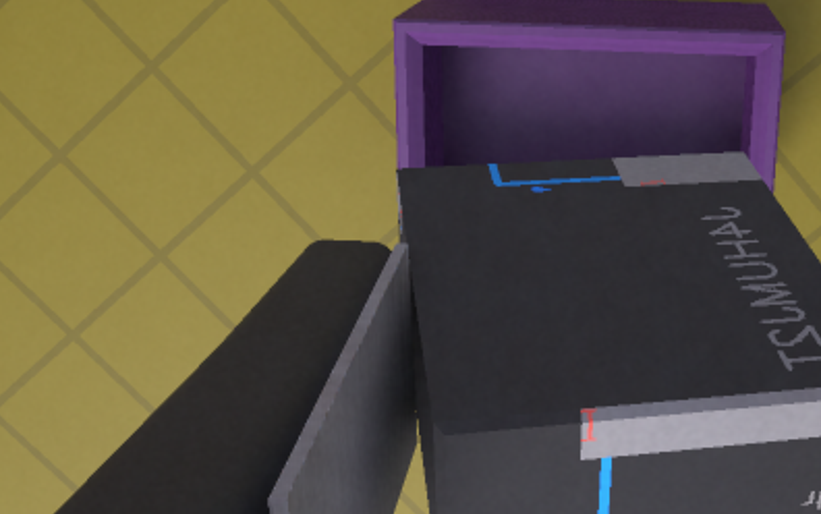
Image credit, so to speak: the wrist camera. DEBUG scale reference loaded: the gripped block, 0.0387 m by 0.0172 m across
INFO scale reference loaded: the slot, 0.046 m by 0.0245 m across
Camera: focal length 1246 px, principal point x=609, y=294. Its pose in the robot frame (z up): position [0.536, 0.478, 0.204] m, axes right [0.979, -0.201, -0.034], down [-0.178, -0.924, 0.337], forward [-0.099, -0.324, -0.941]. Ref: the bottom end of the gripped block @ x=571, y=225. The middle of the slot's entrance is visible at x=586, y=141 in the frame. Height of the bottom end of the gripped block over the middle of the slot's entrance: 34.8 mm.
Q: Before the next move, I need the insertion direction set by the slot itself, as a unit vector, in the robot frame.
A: [0.00, 0.00, -1.00]

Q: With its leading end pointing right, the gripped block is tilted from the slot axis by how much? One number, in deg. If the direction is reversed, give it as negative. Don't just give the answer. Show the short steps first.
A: Leading end at x=571, y=225
30 mm back along its center line: x=628, y=376
If it were straight, that would be at x=550, y=319
The difference has a component of 77.4 px right
At about 10.81 px/mm, that's 77.4 / 10.81 = 7.2 mm
Its tail end leans asin(7.2 / 30) = 14° that way, so its leading end points left
So: -14

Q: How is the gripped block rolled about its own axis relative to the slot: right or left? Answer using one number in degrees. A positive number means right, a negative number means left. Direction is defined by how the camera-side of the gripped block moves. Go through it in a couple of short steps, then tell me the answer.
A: Across its leading end, its midline runs from x=405, y=235 to x=727, y=216
Matched to the slot, that would run from x=405, y=235 to x=727, y=216
So it's rolled about 0°
So: 0

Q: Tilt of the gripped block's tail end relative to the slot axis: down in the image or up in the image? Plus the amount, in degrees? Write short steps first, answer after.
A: Leading end at x=571, y=225
30 mm back along its center line: x=628, y=376
If it were straight, that would be at x=550, y=319
The difference has a component of 62.3 px down in the image
At about 10.03 px/mm, that's 62.3 / 10.03 = 6.2 mm
Its tail end leans asin(6.2 / 30) = 12° that way, so its leading end points up in the image
So: Down, 12 degrees

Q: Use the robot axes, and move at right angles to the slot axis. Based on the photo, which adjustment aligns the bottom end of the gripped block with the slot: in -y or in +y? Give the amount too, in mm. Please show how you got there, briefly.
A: Move right ≈ -0.1 mm, along [0.98, -0.20, 0.00]
Move down in the image ≈ -2.0 mm, along [-0.20, -0.98, 0.00]
y: -0.1 × -0.2 + -2.0 × -0.98 = 2.0 mm
So: +y, 2.0 mm

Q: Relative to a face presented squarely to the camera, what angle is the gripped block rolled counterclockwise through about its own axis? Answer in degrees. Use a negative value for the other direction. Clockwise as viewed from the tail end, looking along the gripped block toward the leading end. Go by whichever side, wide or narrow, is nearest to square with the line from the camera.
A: -20

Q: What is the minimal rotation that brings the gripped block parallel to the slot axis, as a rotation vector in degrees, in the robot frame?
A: [-15, -11, 0]

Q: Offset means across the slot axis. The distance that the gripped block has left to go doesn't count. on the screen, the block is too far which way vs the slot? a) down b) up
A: a

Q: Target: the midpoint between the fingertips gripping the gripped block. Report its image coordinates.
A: x=635, y=354

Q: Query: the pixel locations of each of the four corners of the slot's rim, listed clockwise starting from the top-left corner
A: x=419, y=47, x=757, y=58, x=745, y=231, x=423, y=219

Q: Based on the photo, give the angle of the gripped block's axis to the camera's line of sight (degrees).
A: 30 degrees

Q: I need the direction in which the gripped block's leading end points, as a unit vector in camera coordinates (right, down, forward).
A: [-0.21, -0.52, 0.83]

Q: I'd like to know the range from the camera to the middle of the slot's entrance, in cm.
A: 17.5 cm

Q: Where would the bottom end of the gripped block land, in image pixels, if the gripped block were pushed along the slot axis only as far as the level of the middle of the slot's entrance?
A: x=586, y=155
